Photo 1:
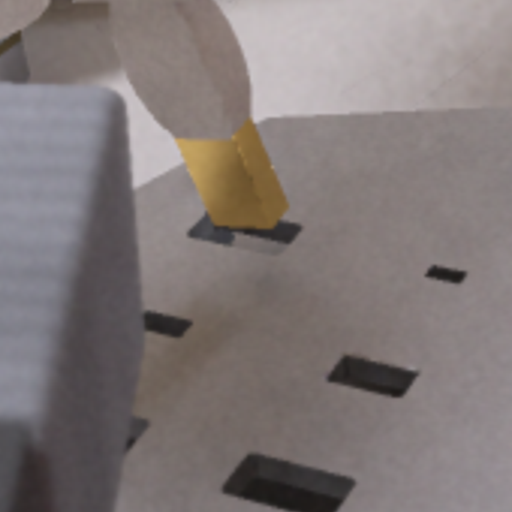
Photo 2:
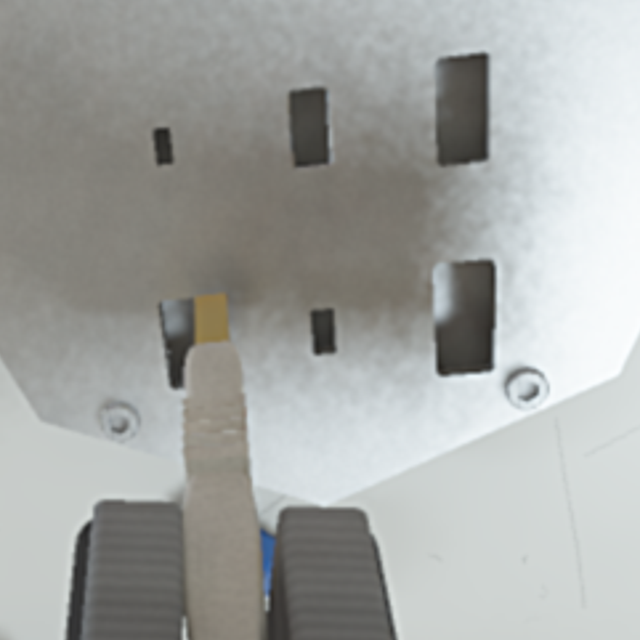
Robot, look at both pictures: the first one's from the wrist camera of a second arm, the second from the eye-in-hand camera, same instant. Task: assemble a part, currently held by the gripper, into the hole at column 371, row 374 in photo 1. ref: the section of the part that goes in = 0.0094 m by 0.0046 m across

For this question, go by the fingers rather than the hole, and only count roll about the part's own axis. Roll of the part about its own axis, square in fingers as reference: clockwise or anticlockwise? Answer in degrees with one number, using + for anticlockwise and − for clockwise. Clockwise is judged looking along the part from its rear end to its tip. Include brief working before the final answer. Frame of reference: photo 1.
Across its tip, its midline runs from (223, 215) to (280, 218)
Square in the fingers, that would run from (226, 212) to (278, 221)
So it's rolled about 8° anticlockwise
Final answer: 8
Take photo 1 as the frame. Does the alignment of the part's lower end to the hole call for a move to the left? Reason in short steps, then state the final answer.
Tip at (251, 216), hole at (371, 374)
Gap along the axis ≈ 6.8 mm
Pushed straight in, it lands at (259, 260)
Its miss has a component of 93.7 px to the left
Scale that way ≈ 8.25 px/mm
Offset = 93.7 / 8.25 = 11.4 mm
Final answer: no
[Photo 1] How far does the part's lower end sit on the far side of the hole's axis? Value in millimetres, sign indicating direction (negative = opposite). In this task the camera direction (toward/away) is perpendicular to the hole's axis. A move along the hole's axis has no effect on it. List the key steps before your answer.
Tip at (251, 216), hole at (371, 374)
Gap along the axis ≈ 6.8 mm
Pushed straight in, it lands at (259, 260)
Its miss has a component of 129.8 px further from the camera
Scale that way ≈ 5.0 px/mm
Offset = 129.8 / 5.0 = 26.0 mm
Final answer: 26.0
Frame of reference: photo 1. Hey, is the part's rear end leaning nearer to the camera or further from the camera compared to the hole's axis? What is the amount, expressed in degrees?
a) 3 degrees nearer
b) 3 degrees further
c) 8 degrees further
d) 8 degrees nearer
b
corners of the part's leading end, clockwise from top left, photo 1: (232, 204), (289, 207), (272, 229), (214, 225)
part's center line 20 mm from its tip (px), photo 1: (193, 84)
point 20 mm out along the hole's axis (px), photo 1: (352, 236)
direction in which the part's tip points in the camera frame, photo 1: [0.30, 0.78, 0.55]
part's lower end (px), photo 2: (212, 323)
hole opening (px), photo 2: (309, 128)
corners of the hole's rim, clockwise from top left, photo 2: (288, 92), (326, 87), (330, 164), (293, 168)
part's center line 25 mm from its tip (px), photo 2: (217, 417)
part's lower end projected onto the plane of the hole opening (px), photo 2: (216, 309)
